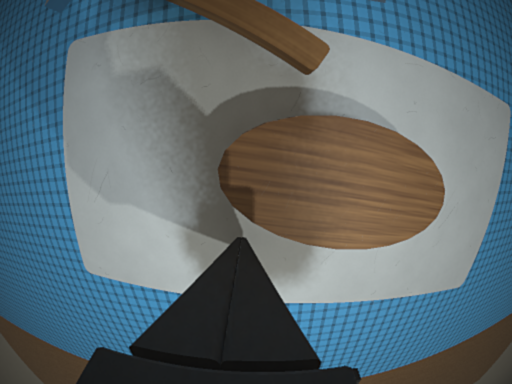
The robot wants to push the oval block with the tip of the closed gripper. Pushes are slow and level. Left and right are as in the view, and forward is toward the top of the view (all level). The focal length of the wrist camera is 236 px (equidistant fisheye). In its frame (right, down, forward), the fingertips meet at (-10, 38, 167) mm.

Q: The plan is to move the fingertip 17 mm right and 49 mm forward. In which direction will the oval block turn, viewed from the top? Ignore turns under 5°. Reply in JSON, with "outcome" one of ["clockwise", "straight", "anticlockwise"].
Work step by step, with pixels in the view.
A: The push goes from (241, 244) to (265, 178).
In the view, it goes mostly up.
The center of mass is at (343, 181). Projected to the push's height, it's at (336, 176).
The push's line passes left of the center of mass.
Pushing up, left of the center of mass, turns it clockwise.
Answer: {"outcome": "clockwise"}
